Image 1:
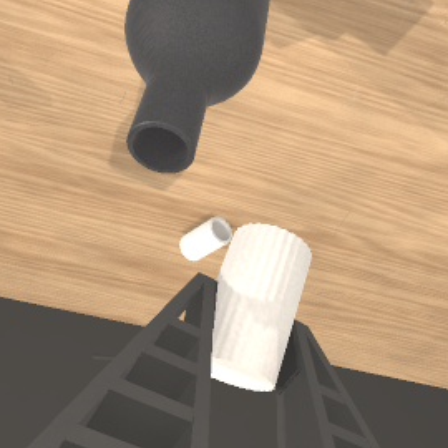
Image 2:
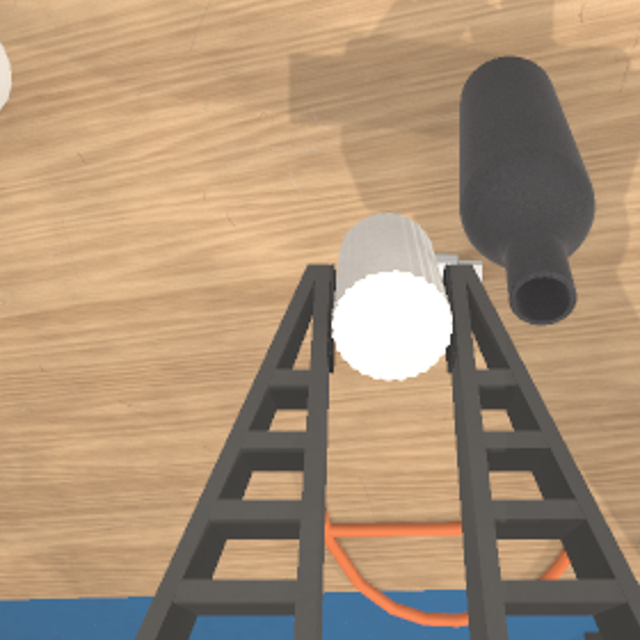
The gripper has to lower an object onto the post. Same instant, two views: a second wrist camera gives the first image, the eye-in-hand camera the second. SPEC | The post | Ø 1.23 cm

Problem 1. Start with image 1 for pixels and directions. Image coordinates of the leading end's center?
(272, 246)

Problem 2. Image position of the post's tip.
(160, 149)

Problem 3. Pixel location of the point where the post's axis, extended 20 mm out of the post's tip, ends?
(133, 237)

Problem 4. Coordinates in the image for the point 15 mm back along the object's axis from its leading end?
(250, 311)

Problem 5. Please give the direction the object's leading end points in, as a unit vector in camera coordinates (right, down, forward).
[0.30, -0.83, 0.46]

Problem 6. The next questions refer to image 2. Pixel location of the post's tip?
(542, 299)

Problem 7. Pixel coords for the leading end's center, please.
(386, 257)

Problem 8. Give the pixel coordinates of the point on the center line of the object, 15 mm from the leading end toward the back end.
(389, 290)

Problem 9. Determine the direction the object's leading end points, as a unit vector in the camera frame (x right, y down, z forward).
[0.00, -0.31, 0.95]

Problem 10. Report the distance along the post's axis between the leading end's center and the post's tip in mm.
3 mm

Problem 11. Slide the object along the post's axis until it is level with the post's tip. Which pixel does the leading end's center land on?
(388, 247)

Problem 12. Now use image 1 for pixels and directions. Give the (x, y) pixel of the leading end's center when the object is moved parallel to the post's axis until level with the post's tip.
(273, 234)

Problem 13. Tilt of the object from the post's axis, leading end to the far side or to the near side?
Near side

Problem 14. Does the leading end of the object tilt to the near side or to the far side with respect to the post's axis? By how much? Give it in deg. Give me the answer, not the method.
9° to the near side

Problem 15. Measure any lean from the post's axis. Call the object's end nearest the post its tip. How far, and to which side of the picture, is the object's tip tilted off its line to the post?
10° to the right

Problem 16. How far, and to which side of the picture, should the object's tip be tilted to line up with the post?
10° to the left

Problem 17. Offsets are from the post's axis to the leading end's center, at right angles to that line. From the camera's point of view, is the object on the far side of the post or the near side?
The far side

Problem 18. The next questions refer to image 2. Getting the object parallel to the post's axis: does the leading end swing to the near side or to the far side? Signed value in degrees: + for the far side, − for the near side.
-11

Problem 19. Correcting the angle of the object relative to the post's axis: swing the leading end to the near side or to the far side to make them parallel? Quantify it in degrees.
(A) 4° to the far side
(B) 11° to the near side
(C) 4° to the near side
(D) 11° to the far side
B
